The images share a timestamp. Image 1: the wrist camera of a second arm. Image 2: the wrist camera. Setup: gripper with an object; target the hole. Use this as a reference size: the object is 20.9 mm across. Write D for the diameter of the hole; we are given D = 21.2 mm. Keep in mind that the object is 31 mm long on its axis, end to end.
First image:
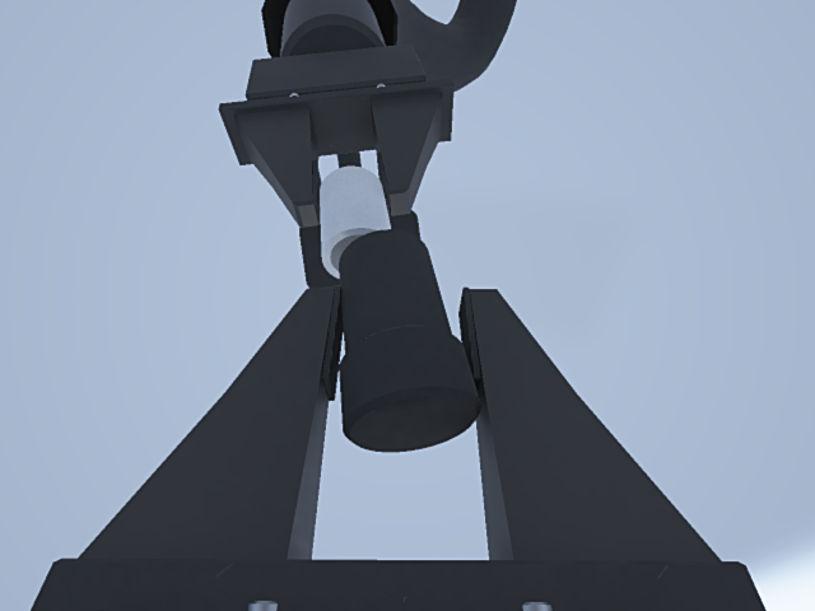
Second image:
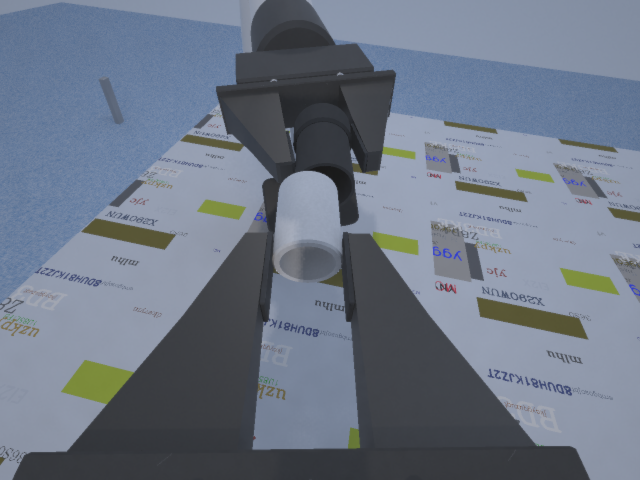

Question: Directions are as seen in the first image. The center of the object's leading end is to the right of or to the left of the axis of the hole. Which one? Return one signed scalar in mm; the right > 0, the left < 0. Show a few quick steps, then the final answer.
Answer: Leading end at [359, 256], hole at [384, 265]
Gap along the axis ≈ 10.0 mm
Pushed straight in, it lands at [362, 282]
Its miss has a component of 24.6 px to the left
Scale that way ≈ 3.82 px/mm
Offset = 24.6 / 3.82 = 6.4 mm
=> -6.4
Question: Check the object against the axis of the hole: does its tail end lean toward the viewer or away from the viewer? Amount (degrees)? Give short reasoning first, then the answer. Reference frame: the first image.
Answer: Leading end at [359, 256]
30 mm back along its center line: [351, 194]
If it were straight, that would be at [351, 194]
The difference has a component of 0.0 px away from the viewer
At about 2.57 px/mm, that's 0.0 / 2.57 = 0.0 mm
Its tail end leans asin(0.0 / 30) = 0° that way
=> 0°
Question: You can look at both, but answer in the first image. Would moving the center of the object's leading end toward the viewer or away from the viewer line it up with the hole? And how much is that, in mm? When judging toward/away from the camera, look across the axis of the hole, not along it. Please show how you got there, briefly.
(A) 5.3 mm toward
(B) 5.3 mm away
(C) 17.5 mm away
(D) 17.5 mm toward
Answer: Leading end at [359, 256], hole at [384, 265]
Gap along the axis ≈ 10.0 mm
Pushed straight in, it lands at [362, 282]
Its miss has a component of 14.0 px away from the viewer
Scale that way ≈ 2.65 px/mm
Offset = 14.0 / 2.65 = 5.3 mm
=> A
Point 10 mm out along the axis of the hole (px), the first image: [380, 239]
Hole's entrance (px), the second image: [324, 188]
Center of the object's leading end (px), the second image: [308, 194]
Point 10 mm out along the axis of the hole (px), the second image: [325, 205]
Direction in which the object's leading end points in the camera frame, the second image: [-0.01, -0.75, 0.67]
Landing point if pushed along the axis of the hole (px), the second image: [308, 177]
